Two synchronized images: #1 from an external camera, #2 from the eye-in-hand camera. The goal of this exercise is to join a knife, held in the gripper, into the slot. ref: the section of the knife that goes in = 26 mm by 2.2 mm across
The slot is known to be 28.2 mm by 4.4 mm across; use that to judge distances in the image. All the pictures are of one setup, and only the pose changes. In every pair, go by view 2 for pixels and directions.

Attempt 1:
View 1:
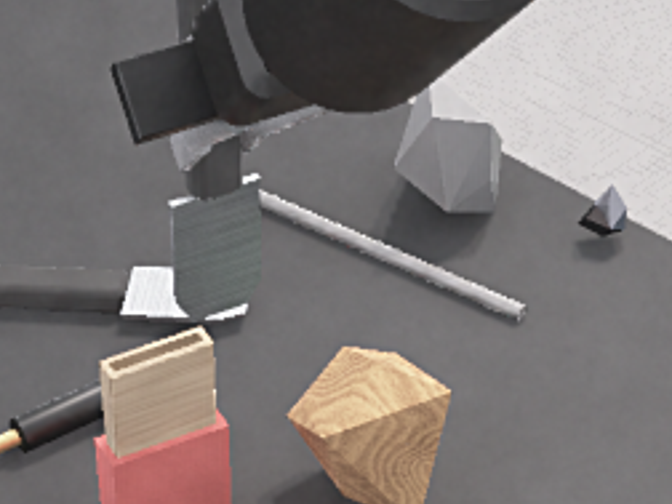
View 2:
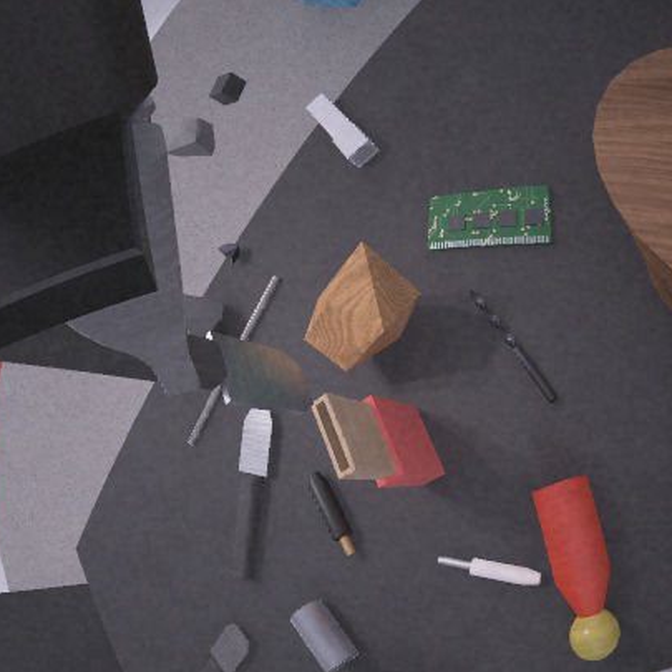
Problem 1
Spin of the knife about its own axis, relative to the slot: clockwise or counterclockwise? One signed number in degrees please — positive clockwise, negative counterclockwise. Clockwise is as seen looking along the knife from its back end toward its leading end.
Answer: 0

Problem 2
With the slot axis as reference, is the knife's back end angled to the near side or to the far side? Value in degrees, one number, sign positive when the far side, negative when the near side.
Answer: 0

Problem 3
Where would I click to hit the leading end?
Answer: [305, 385]

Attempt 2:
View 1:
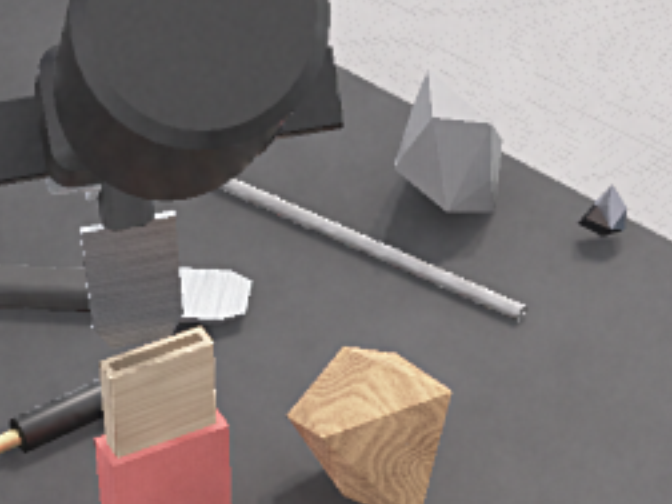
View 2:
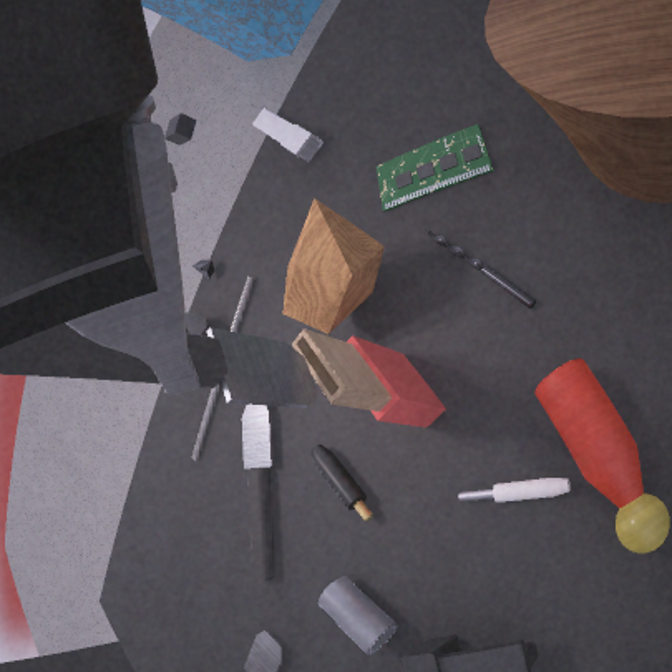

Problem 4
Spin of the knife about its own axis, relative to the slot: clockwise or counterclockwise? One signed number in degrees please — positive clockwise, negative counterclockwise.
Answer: +14

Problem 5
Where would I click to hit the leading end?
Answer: [310, 377]

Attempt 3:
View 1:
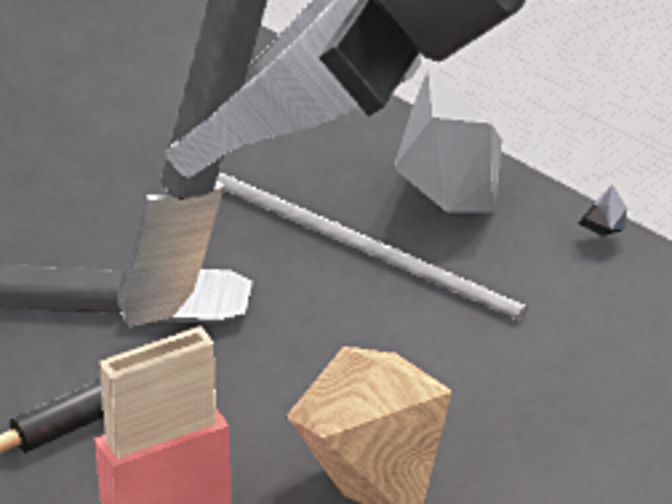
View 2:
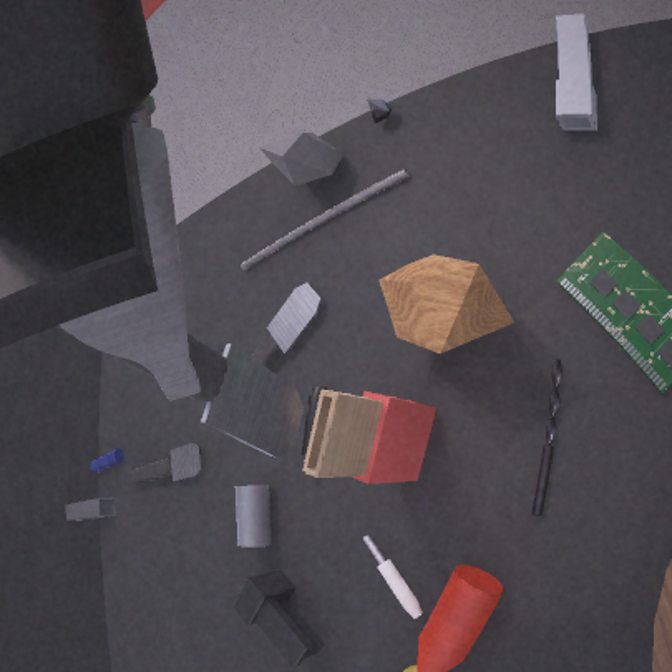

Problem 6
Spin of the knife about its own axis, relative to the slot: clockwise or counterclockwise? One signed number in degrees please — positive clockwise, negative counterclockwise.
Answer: -13

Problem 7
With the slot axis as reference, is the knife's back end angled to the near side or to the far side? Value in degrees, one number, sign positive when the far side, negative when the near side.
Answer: -4

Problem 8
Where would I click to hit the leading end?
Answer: [297, 429]

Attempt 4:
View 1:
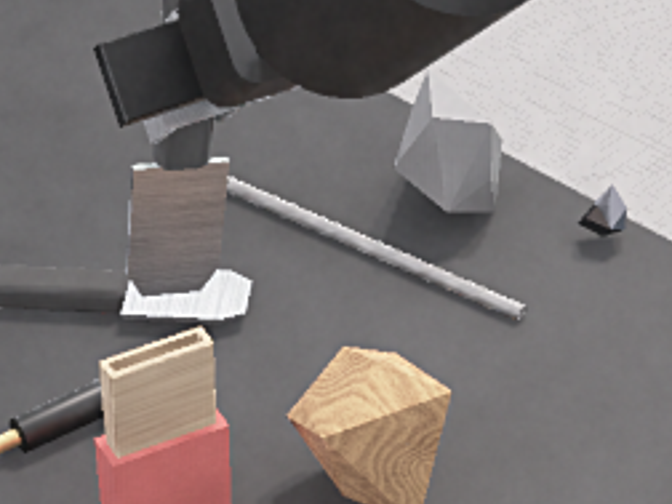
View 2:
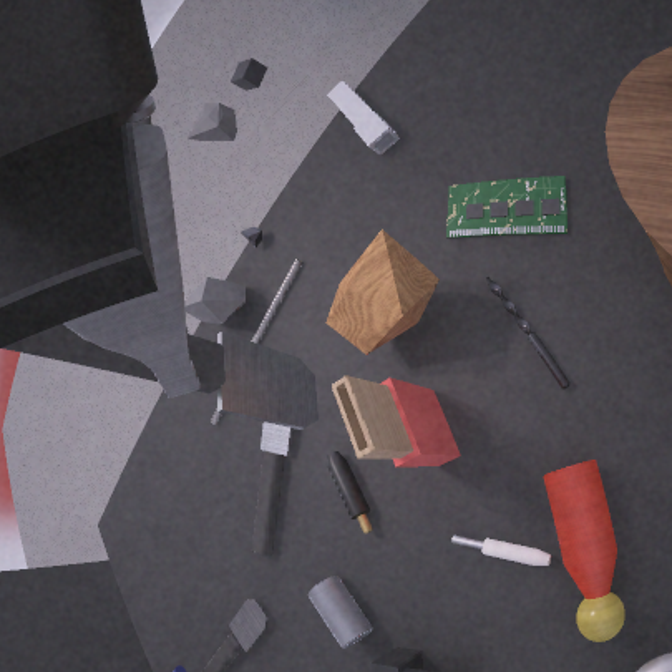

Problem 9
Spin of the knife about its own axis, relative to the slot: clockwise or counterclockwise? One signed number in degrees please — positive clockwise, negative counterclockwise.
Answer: +12

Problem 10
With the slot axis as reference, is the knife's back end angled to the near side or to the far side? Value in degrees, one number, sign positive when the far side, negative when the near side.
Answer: +4

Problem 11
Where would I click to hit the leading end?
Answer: [315, 397]
